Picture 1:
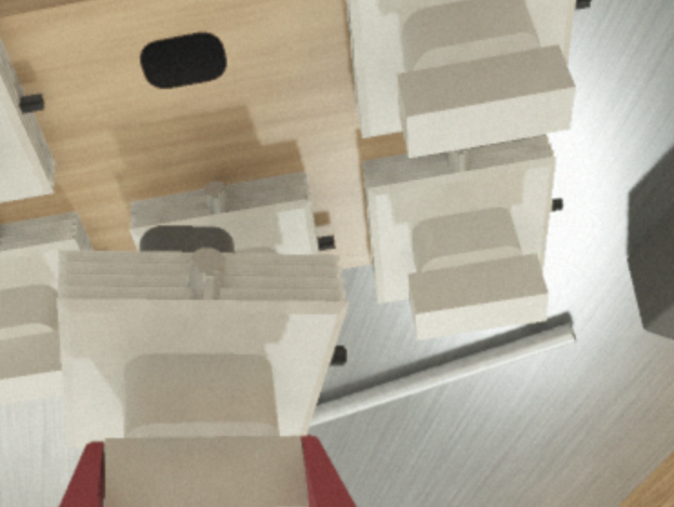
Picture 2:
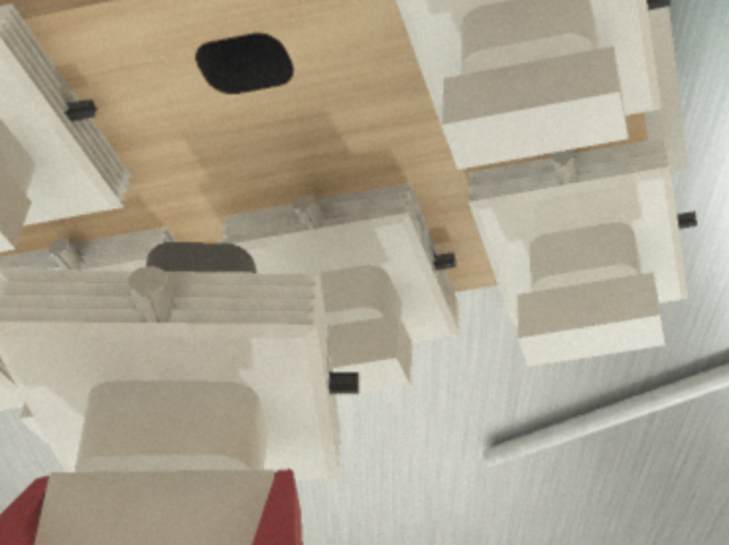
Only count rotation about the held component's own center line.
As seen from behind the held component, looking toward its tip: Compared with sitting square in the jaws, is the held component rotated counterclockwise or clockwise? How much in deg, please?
Clockwise, 5°
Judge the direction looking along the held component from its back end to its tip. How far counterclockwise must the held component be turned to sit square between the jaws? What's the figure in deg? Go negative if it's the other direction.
+5
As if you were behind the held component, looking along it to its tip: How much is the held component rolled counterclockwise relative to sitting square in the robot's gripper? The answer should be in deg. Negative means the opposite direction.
-5
